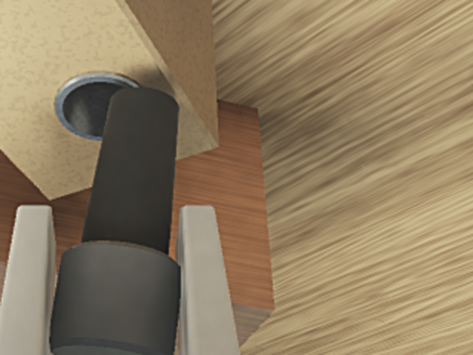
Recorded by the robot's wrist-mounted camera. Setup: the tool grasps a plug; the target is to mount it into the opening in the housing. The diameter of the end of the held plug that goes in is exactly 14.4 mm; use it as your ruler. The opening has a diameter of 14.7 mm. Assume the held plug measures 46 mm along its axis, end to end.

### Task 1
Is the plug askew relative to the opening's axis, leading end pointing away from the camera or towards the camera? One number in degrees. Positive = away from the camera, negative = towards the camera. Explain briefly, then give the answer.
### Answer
Leading end at (144, 105)
30 mm back along its center line: (122, 266)
If it were straight, that would be at (142, 248)
The difference has a component of 24.7 px away from the camera
At about 3.44 px/mm, that's 24.7 / 3.44 = 7.2 mm
Its tail end leans asin(7.2 / 30) = 14° that way, so its leading end points towards the camera
Answer: -14
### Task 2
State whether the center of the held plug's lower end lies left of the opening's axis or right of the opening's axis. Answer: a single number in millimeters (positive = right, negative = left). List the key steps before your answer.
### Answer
Leading end at (144, 105), opening at (102, 110)
Gap along the axis ≈ 4.6 mm
Pushed straight in, it lands at (145, 86)
Its miss has a component of 42.2 px right
Scale that way ≈ 5.52 px/mm
Offset = 42.2 / 5.52 = 7.6 mm
Answer: 7.6
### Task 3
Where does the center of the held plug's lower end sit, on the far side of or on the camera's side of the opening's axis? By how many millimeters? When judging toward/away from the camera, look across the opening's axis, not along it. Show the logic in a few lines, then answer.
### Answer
Leading end at (144, 105), opening at (102, 110)
Gap along the axis ≈ 4.6 mm
Pushed straight in, it lands at (145, 86)
Its miss has a component of 25.6 px towards the camera
Scale that way ≈ 3.91 px/mm
Offset = 25.6 / 3.91 = 6.5 mm
Answer: camera's side, 6.5 mm
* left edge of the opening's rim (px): (62, 109)
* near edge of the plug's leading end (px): (145, 87)
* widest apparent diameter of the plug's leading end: 69 px
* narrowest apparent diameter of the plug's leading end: 35 px
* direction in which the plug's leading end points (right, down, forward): [0.13, -0.94, 0.32]
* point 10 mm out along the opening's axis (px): (99, 152)
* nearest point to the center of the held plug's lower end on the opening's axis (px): (101, 129)
